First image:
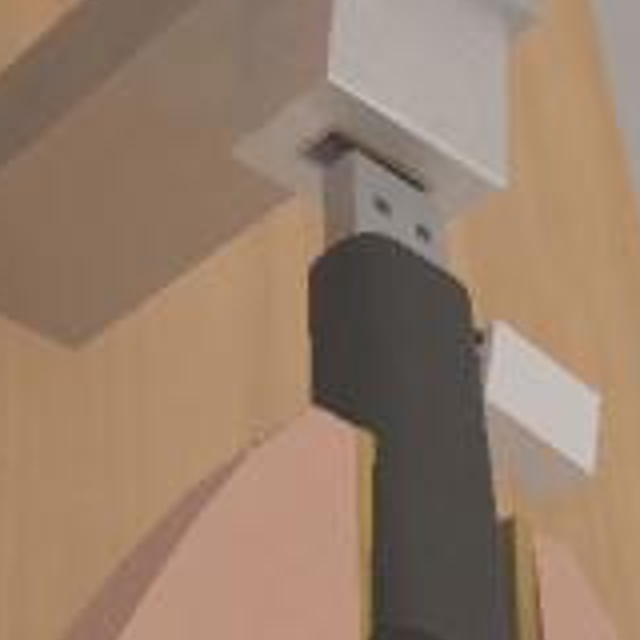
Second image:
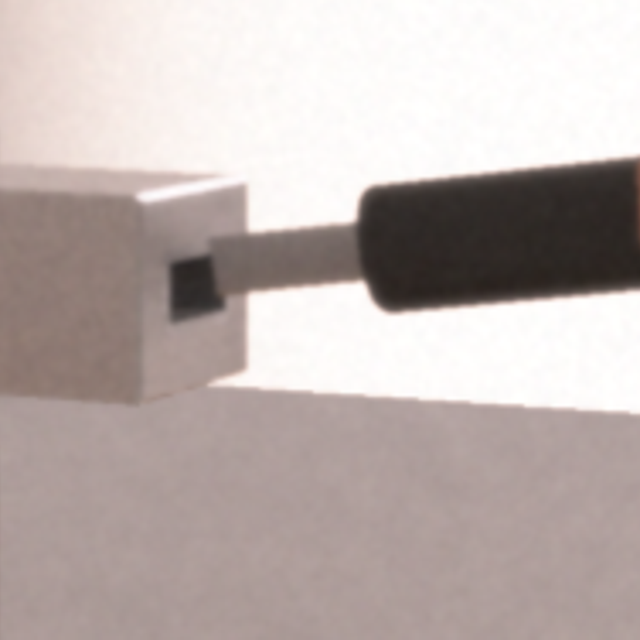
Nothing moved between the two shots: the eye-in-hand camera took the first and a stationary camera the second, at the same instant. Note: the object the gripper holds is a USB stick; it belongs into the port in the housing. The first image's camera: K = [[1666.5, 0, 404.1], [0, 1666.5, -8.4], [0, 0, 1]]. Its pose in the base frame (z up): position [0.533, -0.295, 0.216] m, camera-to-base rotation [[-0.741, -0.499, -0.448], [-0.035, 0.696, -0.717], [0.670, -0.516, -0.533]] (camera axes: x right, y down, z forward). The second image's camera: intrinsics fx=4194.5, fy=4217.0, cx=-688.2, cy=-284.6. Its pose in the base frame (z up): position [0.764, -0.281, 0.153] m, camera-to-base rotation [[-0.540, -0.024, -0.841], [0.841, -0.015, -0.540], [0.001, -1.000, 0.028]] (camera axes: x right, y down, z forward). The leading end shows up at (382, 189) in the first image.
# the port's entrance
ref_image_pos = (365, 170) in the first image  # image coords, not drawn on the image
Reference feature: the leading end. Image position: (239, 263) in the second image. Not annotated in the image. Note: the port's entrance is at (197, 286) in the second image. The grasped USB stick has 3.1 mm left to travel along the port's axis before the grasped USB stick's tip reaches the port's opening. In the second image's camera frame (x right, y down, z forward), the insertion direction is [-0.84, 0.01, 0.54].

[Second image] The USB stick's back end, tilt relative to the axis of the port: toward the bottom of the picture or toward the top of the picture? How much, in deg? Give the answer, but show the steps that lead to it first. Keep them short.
Leading end at (239, 263)
20 mm back along its center line: (495, 237)
If it were straight, that would be at (498, 278)
The difference has a component of 40.5 px toward the top of the picture
At about 13.66 px/mm, that's 40.5 / 13.66 = 3.0 mm
Its back end leans asin(3.0 / 20) = 9° that way, so its leading end points toward the bottom of the picture
Final answer: 9° up
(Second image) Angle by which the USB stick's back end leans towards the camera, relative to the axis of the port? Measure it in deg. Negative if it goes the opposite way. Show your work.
If it were straight, the USB stick would be seen about 70° from end-on
It's seen about 69° from end-on
Its back end leans 70 - 69 = 1° nearer to the camera, so its leading end points further from the camera
Final answer: +1
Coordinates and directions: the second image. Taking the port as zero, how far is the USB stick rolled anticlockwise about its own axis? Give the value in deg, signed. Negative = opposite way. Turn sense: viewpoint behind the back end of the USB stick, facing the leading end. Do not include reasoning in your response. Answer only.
-2
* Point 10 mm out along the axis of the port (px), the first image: (360, 253)
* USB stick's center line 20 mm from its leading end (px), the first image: (394, 353)
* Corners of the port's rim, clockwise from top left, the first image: (301, 153), (333, 129), (428, 187), (396, 209)
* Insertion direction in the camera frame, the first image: [0.03, -0.70, 0.72]
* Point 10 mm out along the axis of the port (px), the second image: (323, 294)
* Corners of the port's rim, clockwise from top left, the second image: (167, 262), (225, 249), (225, 310), (168, 325)
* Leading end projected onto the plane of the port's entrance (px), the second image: (200, 260)
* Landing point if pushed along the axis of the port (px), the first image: (384, 164)
